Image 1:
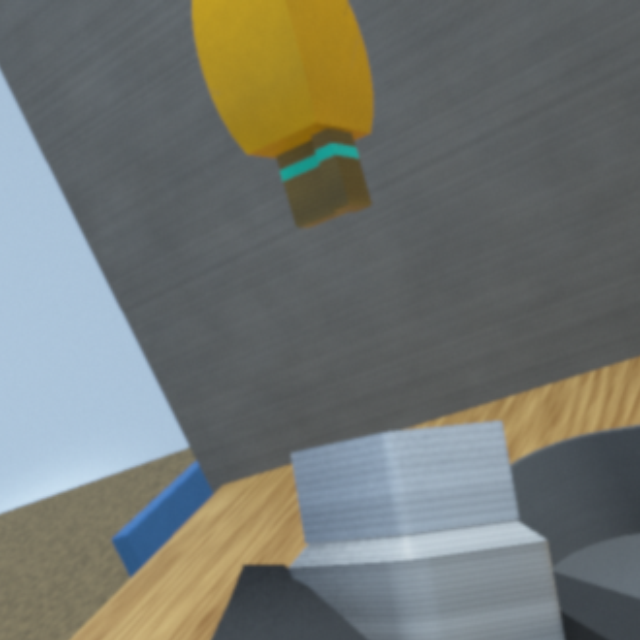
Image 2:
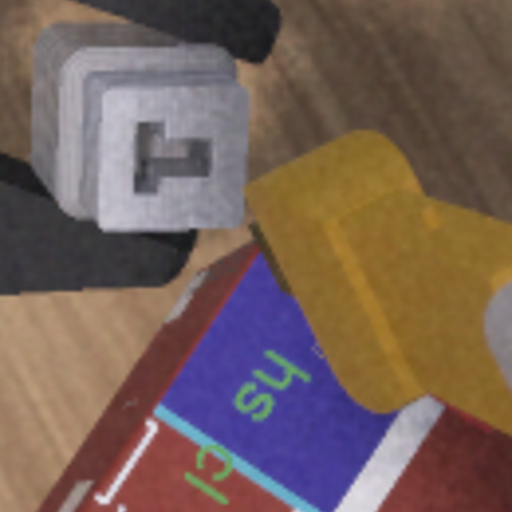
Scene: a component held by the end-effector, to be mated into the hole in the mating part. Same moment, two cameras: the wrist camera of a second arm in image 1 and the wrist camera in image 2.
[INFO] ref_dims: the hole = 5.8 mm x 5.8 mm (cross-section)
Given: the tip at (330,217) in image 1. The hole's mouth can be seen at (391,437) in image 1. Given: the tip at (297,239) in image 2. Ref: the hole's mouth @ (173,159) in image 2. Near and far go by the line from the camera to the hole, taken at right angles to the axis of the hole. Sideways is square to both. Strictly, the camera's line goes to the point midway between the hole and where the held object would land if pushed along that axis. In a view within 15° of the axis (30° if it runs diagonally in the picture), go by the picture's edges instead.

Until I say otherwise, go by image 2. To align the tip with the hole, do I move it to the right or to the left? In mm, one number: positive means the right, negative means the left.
-4
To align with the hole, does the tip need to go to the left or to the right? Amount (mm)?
4 mm left
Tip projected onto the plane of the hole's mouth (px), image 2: (223,173)
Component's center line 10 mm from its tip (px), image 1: (299,106)
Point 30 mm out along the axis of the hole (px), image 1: (332,80)
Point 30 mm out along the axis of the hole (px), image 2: (282,264)
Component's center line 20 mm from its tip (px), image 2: (395,281)
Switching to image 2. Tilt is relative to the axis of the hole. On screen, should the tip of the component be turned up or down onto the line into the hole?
up
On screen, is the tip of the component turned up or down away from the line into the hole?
down
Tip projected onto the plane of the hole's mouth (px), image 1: (368,443)
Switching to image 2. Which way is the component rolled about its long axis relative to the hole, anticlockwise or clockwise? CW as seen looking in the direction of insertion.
Anticlockwise
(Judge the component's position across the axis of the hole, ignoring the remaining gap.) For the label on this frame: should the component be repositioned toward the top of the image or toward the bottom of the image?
Top
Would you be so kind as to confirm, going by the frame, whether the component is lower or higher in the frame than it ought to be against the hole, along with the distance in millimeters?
Lower, 1 mm
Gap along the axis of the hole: 20 mm
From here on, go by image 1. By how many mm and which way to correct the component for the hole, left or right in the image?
2 mm right
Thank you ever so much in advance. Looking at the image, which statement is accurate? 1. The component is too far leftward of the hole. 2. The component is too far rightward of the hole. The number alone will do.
1
